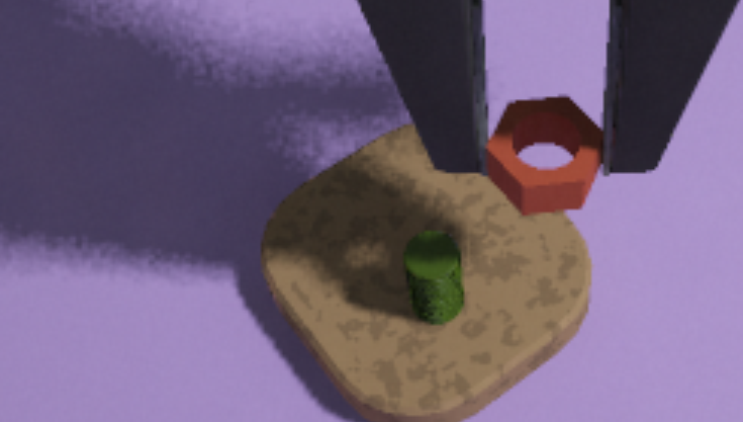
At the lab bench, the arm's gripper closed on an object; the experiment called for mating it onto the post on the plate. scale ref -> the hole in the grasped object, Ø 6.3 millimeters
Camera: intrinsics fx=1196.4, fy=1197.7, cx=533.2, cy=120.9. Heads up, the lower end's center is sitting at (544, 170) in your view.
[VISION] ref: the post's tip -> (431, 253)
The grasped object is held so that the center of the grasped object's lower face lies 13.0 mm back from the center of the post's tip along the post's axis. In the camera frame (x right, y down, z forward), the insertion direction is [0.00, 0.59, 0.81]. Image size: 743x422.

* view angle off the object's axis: 33.6 deg
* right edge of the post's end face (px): (459, 251)
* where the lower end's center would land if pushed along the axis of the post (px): (543, 240)
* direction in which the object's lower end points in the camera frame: [-0.02, 0.59, 0.81]

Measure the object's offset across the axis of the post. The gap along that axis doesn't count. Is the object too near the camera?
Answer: No

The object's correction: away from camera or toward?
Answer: Toward the camera.
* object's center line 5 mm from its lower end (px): (546, 140)
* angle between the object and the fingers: 5.4 deg
